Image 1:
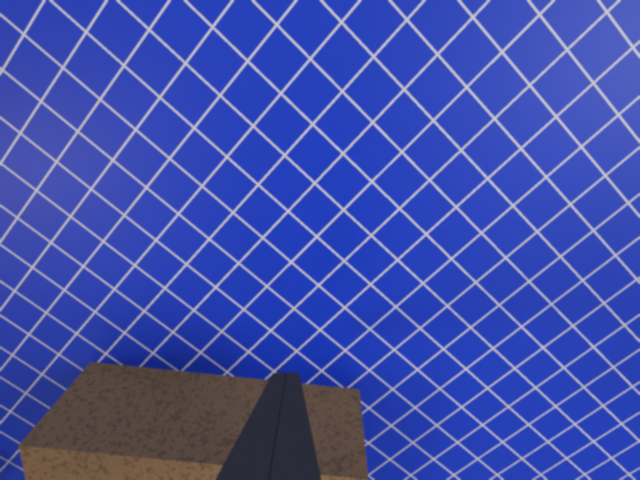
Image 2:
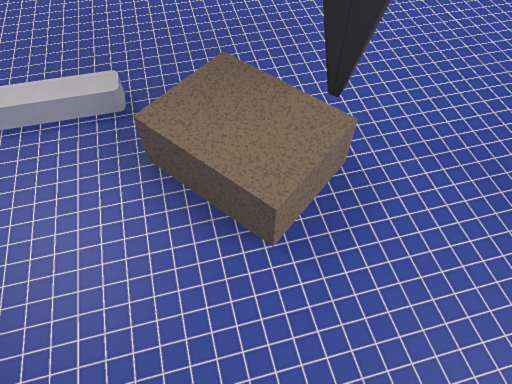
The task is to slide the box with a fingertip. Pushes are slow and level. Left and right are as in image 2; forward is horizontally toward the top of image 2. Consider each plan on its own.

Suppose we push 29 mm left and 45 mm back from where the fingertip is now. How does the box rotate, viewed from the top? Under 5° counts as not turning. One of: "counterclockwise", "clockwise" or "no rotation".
clockwise

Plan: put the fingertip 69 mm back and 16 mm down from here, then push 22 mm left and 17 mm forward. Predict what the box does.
It slides along with almost no turn.

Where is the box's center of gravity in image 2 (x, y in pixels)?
(245, 140)
